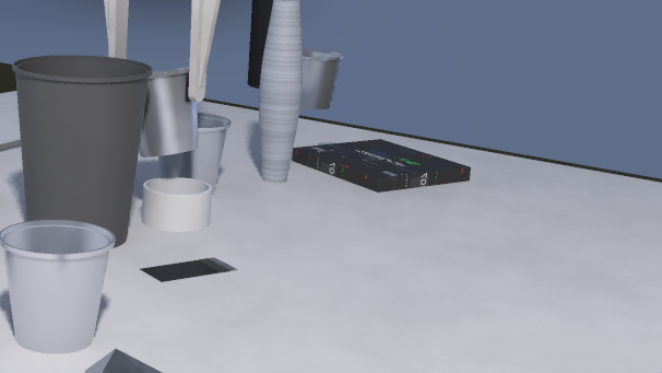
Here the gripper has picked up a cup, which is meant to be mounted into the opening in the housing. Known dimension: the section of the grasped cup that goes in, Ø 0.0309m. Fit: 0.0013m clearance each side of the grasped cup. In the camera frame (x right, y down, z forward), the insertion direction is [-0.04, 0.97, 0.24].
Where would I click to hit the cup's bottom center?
[169, 152]

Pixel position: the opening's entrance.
[177, 185]

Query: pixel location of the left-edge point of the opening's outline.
[146, 184]

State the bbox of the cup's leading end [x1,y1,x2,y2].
[140, 146, 197, 157]

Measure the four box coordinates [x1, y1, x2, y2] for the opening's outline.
[146, 177, 208, 193]

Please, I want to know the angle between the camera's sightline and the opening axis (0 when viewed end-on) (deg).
75

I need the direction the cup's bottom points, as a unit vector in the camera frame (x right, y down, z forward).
[0.15, 0.98, 0.10]

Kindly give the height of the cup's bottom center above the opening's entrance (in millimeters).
16.6

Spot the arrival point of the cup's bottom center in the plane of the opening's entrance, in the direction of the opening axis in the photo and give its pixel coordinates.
[167, 182]

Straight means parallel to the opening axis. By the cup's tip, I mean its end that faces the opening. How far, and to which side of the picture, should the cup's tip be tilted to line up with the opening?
11° to the left

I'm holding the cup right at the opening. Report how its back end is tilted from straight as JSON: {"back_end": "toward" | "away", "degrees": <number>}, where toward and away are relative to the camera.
{"back_end": "away", "degrees": 7}

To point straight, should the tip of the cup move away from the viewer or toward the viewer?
away

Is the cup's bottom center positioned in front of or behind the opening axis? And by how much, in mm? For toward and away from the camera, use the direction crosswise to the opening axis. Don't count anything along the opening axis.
Unclear from this view: probably between 1.0 mm in front and 10.0 mm behind. I'd look again from closer, or from another side.
